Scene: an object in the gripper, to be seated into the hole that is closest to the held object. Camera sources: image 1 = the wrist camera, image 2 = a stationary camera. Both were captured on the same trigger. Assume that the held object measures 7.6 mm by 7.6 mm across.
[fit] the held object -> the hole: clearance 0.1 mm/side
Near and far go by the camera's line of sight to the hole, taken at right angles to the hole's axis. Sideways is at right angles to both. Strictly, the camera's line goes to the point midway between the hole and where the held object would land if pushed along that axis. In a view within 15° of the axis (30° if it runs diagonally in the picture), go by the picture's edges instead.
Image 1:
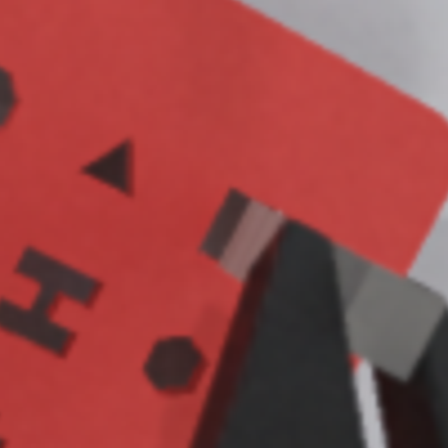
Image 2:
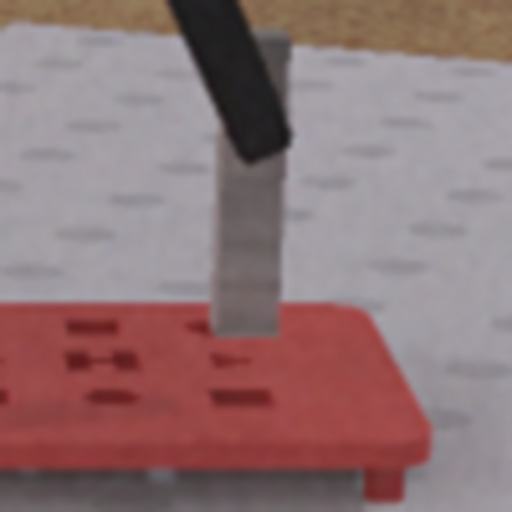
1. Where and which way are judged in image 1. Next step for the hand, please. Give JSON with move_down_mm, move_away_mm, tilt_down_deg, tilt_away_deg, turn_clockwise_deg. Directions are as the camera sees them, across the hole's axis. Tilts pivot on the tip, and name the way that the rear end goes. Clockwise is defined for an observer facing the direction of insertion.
{"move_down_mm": -0.1, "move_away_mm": 0.0, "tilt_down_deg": 0, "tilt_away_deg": 0, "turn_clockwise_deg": 0}
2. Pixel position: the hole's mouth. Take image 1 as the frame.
(244, 234)
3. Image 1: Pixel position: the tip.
(266, 248)
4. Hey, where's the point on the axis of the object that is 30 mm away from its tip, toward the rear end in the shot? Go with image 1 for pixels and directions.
(364, 307)
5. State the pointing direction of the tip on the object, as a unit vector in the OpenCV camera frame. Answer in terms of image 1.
[-0.22, -0.20, 0.96]
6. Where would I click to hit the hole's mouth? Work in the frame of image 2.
(241, 396)
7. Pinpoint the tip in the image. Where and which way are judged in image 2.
(243, 329)
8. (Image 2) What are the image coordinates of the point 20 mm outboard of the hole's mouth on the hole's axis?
(248, 237)
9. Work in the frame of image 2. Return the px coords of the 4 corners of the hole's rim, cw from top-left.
(206, 387), (269, 387), (277, 406), (213, 406)
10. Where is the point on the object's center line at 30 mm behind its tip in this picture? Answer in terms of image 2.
(253, 85)
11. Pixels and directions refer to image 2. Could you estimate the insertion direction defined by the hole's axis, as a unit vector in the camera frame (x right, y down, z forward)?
[-0.01, 0.94, 0.33]
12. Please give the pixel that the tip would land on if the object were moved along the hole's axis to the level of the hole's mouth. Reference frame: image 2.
(241, 396)
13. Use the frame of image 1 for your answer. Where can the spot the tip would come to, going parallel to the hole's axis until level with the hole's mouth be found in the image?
(244, 235)
